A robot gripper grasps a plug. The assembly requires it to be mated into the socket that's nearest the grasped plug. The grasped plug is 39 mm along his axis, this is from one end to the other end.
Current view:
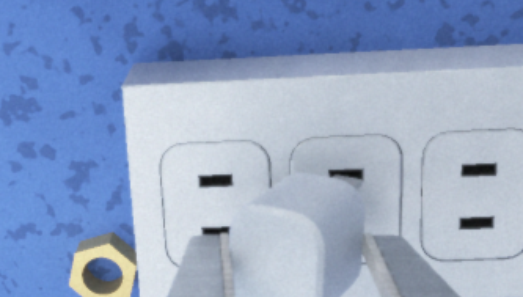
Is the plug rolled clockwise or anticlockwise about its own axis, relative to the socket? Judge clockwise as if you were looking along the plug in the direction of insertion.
Clockwise
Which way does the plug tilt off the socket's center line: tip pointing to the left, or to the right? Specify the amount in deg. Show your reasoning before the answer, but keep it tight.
Tip at (347, 206)
30 mm back along its center line: (291, 254)
If it were straight, that would be at (364, 260)
The difference has a component of 67.8 px to the left
At about 5.13 px/mm, that's 67.8 / 5.13 = 13.2 mm
Its back end leans asin(13.2 / 30) = 26° that way, so its tip points to the right
Answer: Right, 26°
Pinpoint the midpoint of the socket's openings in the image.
(346, 202)
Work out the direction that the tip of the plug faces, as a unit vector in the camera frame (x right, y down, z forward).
[0.51, -0.31, 0.81]
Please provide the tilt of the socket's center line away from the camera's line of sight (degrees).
21°
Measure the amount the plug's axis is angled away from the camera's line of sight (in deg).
29°
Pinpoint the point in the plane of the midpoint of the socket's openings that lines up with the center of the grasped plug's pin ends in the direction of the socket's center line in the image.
(346, 202)
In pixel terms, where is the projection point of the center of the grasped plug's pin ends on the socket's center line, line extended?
(347, 206)
